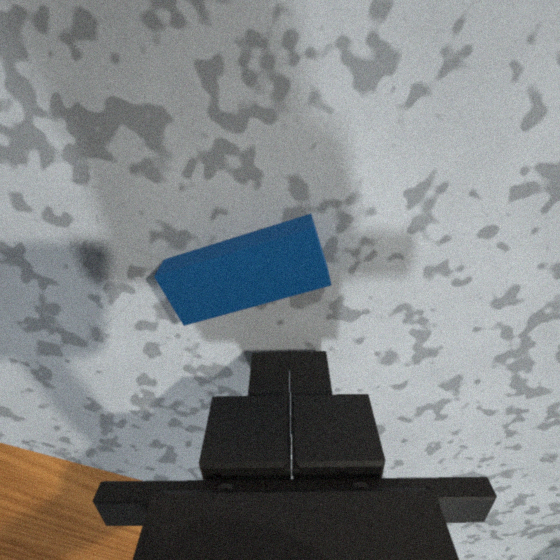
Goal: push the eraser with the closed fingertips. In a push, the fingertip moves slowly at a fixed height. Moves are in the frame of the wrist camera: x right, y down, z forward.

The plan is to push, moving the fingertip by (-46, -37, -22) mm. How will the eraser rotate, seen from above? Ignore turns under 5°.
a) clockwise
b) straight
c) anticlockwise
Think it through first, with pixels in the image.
The push goes from (289, 370) to (152, 274).
In the image, it goes mostly left.
The center of mass is at (244, 271).
The push's line passes below the center of mass.
Pushing left, below the center of mass, turns it clockwise.
Answer: a
